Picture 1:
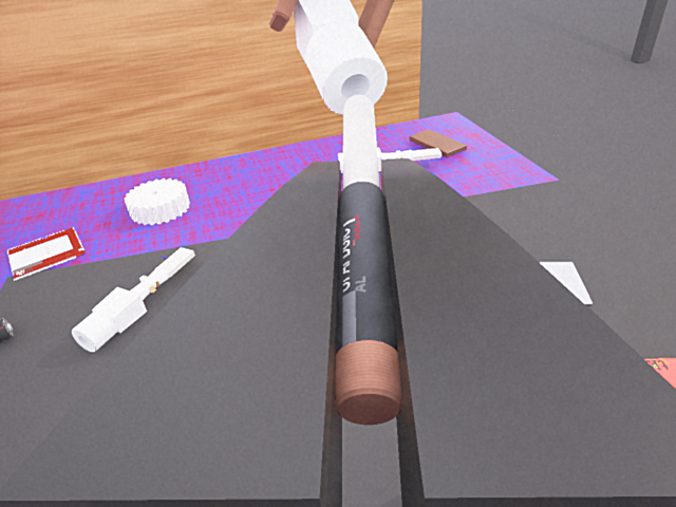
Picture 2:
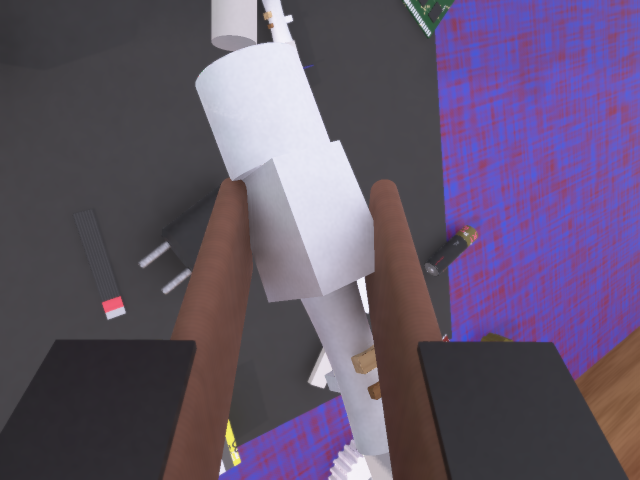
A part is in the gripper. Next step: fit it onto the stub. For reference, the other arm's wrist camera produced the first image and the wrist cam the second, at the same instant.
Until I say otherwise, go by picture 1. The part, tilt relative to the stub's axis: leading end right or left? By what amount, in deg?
right, 17°
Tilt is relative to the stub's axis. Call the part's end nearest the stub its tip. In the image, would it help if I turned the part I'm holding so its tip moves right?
No
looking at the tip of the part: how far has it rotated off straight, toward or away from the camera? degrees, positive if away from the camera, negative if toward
+12°
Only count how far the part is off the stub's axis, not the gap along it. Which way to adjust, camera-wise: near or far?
Far.
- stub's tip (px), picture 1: (358, 109)
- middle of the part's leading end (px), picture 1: (355, 87)
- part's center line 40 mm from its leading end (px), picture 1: (316, 14)
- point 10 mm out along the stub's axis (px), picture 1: (358, 92)
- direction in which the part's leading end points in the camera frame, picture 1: [0.29, 0.78, -0.55]
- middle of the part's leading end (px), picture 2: (246, 69)
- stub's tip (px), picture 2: (234, 43)
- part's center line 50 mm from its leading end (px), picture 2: (343, 330)
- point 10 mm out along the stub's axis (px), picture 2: (234, 98)
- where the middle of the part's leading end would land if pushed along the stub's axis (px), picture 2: (246, 38)
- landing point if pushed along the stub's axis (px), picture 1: (355, 96)
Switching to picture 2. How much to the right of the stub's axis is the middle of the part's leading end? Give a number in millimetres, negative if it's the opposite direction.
2.2
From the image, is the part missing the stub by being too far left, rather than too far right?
No
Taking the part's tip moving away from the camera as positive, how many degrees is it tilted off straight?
5°
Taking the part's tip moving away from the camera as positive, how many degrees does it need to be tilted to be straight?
-5°
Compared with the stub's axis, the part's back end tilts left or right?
right
